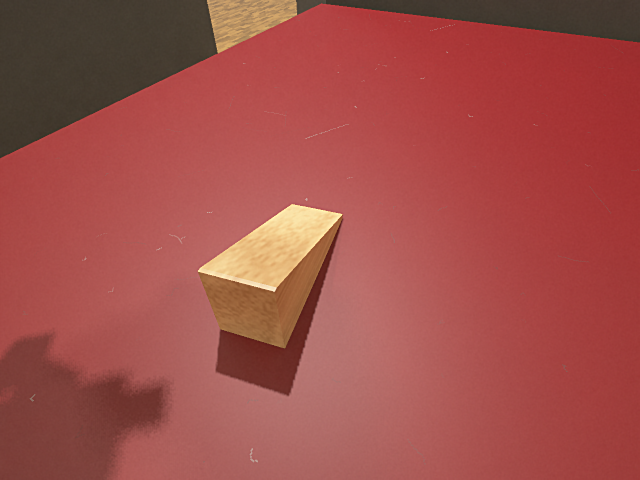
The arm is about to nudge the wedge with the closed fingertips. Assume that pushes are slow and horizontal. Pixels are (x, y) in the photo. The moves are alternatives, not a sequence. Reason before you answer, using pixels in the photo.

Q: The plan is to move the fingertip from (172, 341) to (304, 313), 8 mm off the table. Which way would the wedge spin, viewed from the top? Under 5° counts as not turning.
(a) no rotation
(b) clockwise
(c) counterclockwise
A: Center of mass: (276, 266)
Looking along the push, its line passes 26 mm right of the center of mass.
Pushing on the right turns it counterclockwise.
Answer: c

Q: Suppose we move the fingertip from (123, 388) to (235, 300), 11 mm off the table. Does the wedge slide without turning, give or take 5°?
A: Center of mass: (276, 266)
Looking along the push, its line passes 1 mm left of the center of mass.
That leaves almost no lever to turn it.
Answer: Yes

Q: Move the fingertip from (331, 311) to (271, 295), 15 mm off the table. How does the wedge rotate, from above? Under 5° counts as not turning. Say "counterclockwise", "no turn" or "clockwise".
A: Center of mass: (276, 266)
Looking along the push, its line passes 18 mm left of the center of mass.
Pushing on the left turns it clockwise.
Answer: clockwise
